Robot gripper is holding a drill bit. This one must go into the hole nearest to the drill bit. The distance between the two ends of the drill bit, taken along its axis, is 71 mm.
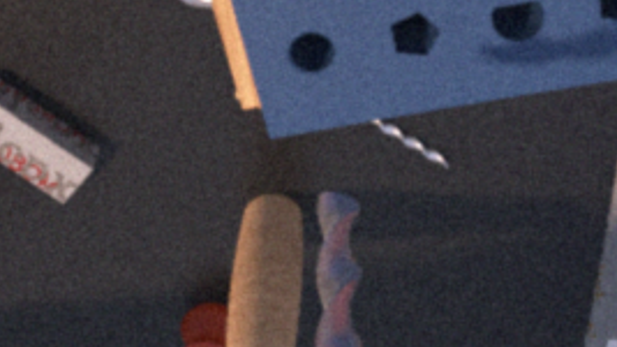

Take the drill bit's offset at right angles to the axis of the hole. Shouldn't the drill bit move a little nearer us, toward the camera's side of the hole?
Yes
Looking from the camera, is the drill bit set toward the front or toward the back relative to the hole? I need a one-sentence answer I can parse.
It is set toward the back.
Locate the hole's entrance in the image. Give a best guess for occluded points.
[312, 53]
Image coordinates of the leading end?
[339, 201]
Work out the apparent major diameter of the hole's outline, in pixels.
44 px
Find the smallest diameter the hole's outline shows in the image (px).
39 px
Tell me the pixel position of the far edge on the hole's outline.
[311, 73]
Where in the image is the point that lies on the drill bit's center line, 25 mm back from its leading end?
[339, 326]
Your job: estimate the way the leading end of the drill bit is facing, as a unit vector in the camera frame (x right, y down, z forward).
[-0.02, -0.60, 0.80]
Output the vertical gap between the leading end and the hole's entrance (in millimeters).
35.8 mm
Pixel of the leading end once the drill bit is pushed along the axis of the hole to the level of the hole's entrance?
[343, 69]
